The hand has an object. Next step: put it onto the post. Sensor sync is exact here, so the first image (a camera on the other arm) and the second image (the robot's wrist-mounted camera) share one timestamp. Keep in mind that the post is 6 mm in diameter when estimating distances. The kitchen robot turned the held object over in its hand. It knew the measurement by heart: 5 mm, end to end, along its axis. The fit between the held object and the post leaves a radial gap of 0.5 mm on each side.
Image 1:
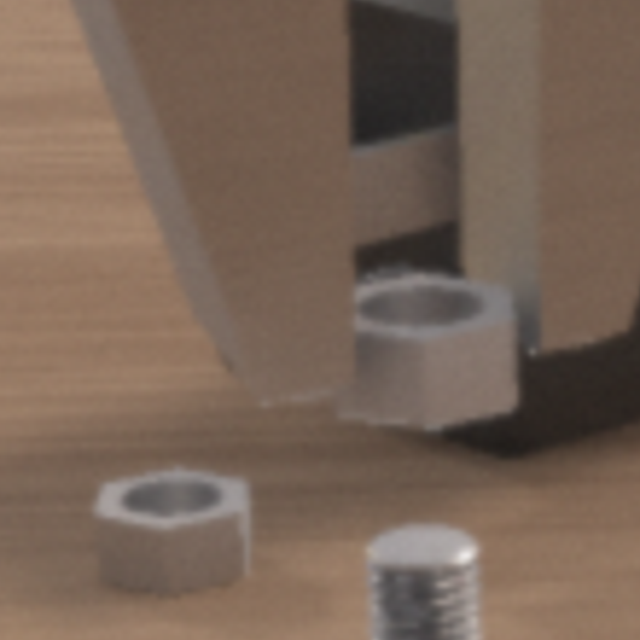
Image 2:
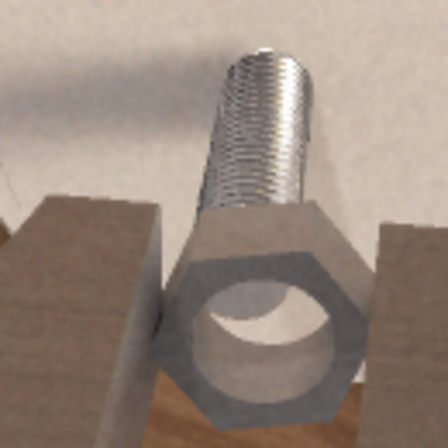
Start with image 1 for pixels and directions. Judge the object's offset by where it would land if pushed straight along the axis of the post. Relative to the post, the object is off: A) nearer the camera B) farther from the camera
B

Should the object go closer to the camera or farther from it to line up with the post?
Closer

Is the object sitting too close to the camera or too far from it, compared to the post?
Too far
